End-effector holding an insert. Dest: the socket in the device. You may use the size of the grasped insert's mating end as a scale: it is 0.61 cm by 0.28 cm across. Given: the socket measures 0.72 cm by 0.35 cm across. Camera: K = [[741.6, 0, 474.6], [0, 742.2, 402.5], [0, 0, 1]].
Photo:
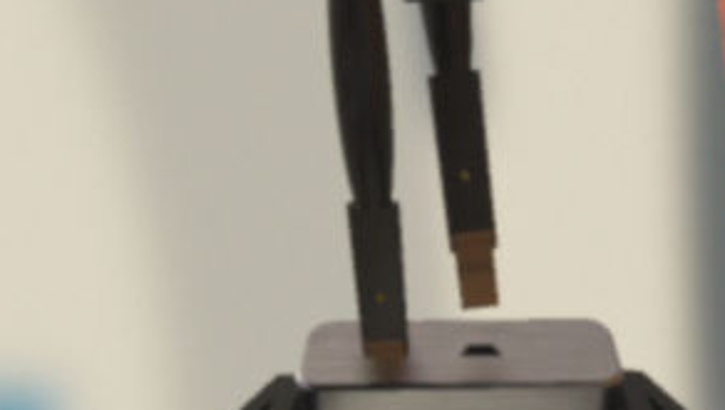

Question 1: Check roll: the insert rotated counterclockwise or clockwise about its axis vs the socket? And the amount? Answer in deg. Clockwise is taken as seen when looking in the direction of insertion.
1° clockwise

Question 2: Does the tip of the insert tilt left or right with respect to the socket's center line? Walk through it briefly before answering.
Tip at [480, 306]
30 mm back along its center line: [457, 105]
If it were straight, that would be at [481, 114]
The difference has a component of 25.7 px left
At about 7.18 px/mm, that's 25.7 / 7.18 = 3.6 mm
Its back end leans asin(3.6 / 30) = 7° that way, so its tip points right
Answer: right

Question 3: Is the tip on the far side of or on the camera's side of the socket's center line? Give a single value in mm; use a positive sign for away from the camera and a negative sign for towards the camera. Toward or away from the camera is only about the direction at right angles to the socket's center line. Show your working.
Tip at [480, 306], socket at [480, 350]
Gap along the axis ≈ 6.9 mm
Pushed straight in, it lands at [480, 341]
Its miss has a component of 8.7 px away from the camera
Scale that way ≈ 3.47 px/mm
Offset = 8.7 / 3.47 = 2.5 mm
Answer: 2.5

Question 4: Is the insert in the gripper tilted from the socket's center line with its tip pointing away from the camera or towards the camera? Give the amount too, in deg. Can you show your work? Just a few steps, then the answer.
If it were straight, the insert would be seen about 58° from end-on
It's seen about 74° from end-on
Its back end leans 74 - 58 = 16° away from the camera, so its tip points towards the camera
Answer: 16° towards

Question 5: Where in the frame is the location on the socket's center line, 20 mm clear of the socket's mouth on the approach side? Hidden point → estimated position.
[481, 238]

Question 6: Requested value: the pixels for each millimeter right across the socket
6.1

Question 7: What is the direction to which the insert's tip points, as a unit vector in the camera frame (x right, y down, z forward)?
[0.12, 0.91, 0.40]

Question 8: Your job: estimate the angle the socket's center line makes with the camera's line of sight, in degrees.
55

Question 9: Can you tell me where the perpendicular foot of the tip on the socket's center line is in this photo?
[480, 314]

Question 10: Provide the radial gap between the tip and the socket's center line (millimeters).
2.5
